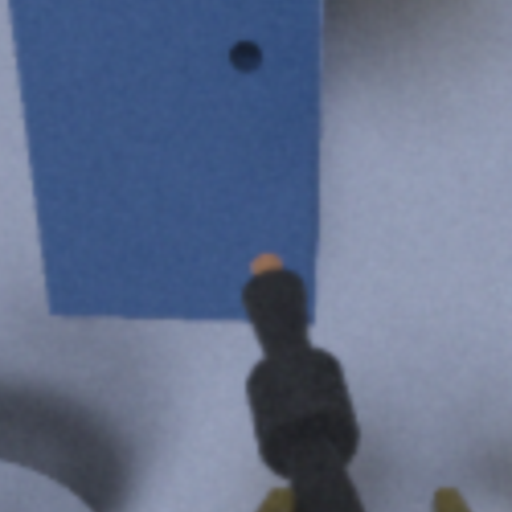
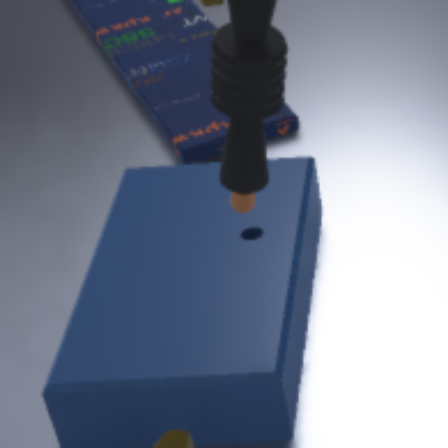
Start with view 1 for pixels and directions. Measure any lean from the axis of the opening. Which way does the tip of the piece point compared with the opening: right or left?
Left
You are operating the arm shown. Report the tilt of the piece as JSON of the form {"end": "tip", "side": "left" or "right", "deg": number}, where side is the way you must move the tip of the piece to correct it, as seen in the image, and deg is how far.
{"end": "tip", "side": "right", "deg": 13}
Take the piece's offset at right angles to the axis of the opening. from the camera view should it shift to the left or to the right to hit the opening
to the left
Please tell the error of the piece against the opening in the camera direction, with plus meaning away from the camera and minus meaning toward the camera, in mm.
+19 mm
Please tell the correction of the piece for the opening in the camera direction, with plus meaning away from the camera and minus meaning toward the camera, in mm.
-19 mm
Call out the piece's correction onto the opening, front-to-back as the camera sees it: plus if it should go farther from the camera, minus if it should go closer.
-19 mm
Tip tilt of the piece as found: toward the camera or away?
As found, the tip is tilted 6° toward the camera.
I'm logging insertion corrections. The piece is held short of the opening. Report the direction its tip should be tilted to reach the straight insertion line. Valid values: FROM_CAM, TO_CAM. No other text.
FROM_CAM
